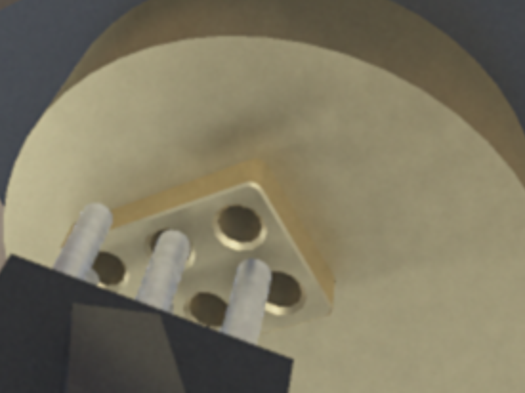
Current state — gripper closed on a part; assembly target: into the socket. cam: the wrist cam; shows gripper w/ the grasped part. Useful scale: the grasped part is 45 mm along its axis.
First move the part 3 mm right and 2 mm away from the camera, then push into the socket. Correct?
No. Roll the part 42° counterclockwise, as seen from its rear end. Then make that move, and slide it straight in.

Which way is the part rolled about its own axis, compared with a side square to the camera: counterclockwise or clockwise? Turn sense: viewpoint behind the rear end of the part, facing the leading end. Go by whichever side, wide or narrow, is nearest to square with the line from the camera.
counterclockwise
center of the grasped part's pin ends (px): (166, 275)
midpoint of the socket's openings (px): (189, 282)
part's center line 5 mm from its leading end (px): (158, 297)
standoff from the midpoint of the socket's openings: 2 mm
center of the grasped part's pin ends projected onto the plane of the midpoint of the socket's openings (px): (170, 264)
